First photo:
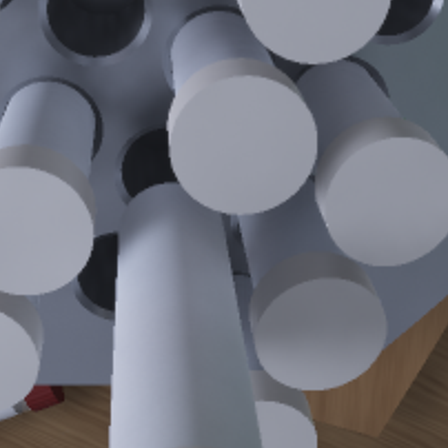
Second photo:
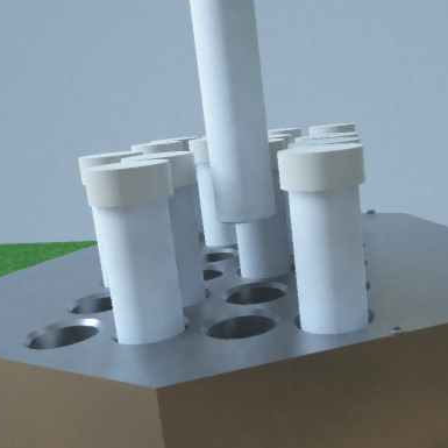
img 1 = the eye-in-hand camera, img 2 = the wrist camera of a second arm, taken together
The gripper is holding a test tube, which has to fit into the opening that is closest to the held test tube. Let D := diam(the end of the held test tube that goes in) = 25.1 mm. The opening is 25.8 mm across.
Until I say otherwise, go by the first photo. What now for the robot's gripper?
It's lined up and straight, so slide it straight in.
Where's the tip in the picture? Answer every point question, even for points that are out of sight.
[171, 228]
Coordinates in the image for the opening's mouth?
[168, 174]
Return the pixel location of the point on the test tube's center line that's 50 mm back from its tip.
[178, 341]
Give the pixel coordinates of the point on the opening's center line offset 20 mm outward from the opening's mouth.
[170, 204]
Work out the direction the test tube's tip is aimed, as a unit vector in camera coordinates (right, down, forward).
[-0.03, -0.30, 0.95]
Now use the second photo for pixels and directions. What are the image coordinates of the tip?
[246, 217]
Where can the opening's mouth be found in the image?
[255, 292]
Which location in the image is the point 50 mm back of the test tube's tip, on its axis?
[233, 98]
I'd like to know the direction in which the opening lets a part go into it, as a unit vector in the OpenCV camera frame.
[0.09, 0.98, 0.19]
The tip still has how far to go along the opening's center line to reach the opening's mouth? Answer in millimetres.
33.4 mm
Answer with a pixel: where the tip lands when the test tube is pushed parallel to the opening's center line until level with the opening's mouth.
[255, 292]
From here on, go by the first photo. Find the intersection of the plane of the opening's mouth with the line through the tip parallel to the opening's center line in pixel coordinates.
[167, 174]
